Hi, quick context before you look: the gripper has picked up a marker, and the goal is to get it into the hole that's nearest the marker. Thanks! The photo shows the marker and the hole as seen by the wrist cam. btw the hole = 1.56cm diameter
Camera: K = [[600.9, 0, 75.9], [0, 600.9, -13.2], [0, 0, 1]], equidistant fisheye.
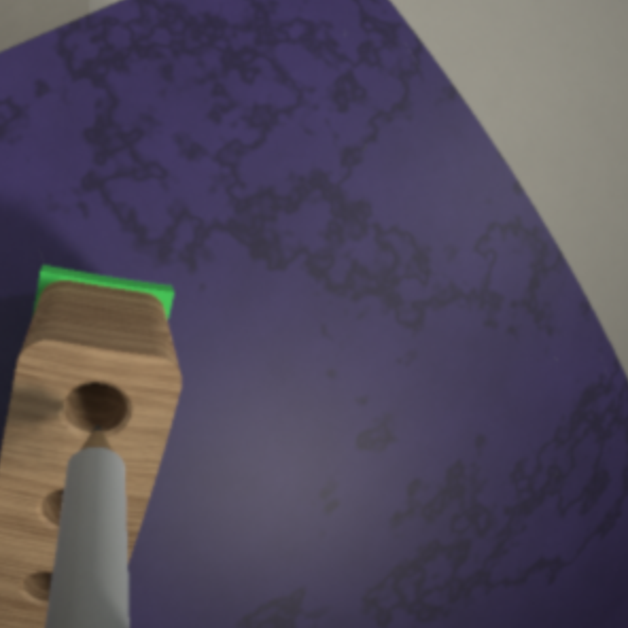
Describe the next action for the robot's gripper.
It's lined up and straight, so push it straight in.

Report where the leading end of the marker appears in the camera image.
(97, 427)

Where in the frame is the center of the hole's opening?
(95, 410)

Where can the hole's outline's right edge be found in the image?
(127, 411)

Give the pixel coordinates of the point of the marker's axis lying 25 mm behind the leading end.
(94, 489)

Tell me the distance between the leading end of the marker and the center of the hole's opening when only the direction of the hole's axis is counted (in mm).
9 mm

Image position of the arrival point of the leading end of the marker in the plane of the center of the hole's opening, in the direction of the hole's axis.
(98, 408)

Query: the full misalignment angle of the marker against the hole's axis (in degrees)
0°
